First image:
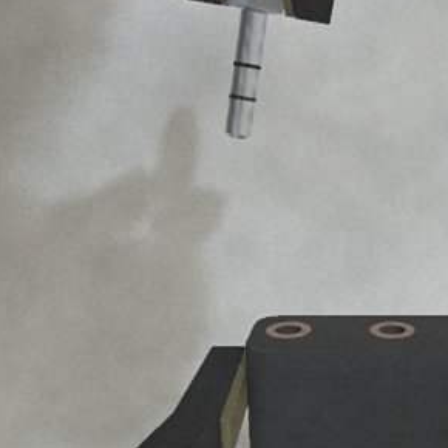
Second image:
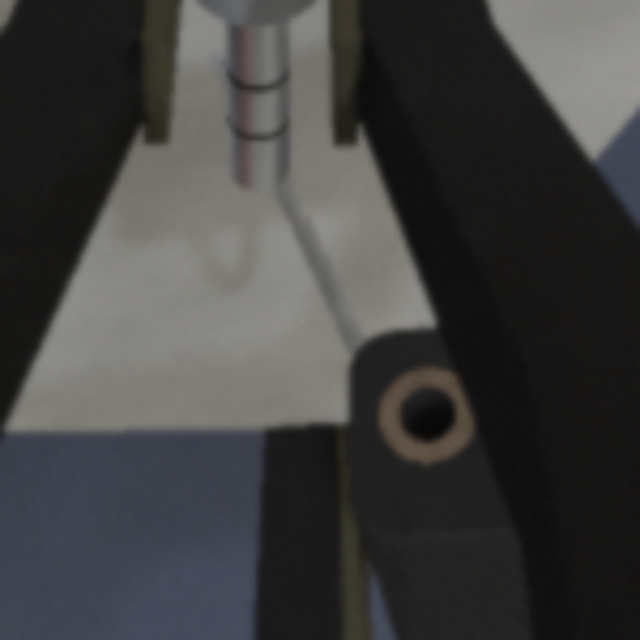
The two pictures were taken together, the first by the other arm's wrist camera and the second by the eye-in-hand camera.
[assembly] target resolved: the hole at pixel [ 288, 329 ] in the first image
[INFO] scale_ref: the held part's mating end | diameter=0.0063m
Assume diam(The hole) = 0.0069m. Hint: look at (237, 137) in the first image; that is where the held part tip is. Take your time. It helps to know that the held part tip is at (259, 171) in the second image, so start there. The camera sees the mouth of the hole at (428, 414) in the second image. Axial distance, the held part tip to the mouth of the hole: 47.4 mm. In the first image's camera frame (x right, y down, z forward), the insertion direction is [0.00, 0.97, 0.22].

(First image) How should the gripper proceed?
Swing the held part's tail end 10.1° to the left, pivoting on its tip. Move the held part 10.7 mm to the right and 4.4 mm nearer to the camera. Then guide it straight in.

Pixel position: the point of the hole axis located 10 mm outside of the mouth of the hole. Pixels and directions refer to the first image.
(287, 291)

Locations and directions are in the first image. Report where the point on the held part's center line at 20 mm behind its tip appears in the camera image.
(249, 52)

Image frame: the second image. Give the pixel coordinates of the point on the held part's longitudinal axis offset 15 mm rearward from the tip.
(258, 76)

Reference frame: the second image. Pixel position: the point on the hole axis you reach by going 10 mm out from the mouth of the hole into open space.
(417, 371)

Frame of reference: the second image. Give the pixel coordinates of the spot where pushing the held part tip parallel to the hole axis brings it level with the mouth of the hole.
(330, 400)

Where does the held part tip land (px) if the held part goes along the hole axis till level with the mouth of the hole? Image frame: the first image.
(245, 326)
